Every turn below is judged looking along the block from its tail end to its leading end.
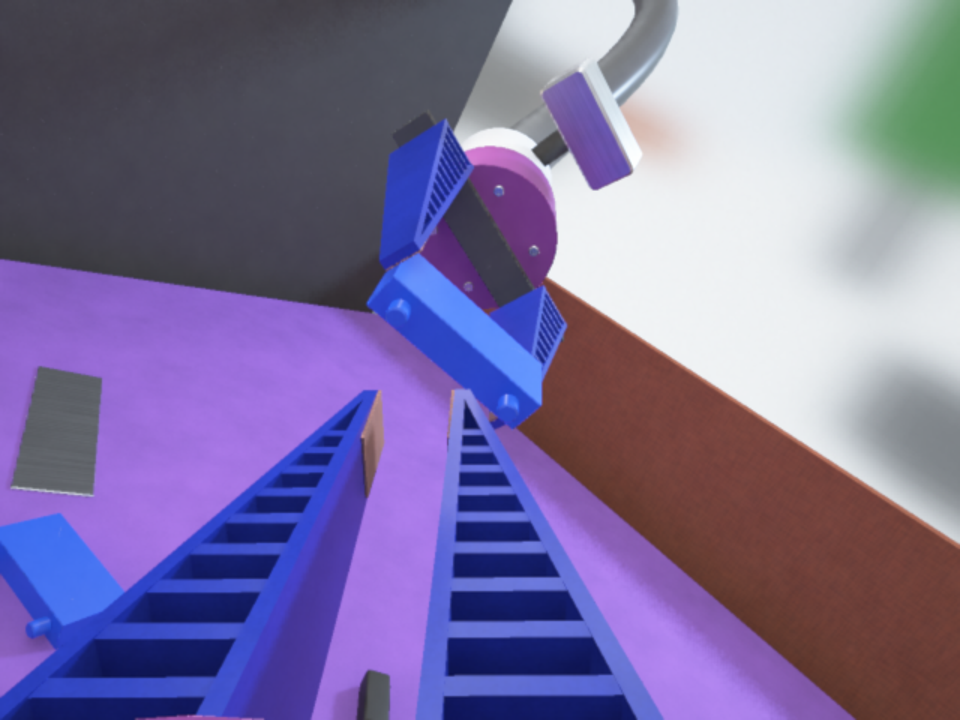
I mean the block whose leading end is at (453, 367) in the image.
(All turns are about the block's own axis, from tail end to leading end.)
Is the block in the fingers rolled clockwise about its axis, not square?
yes
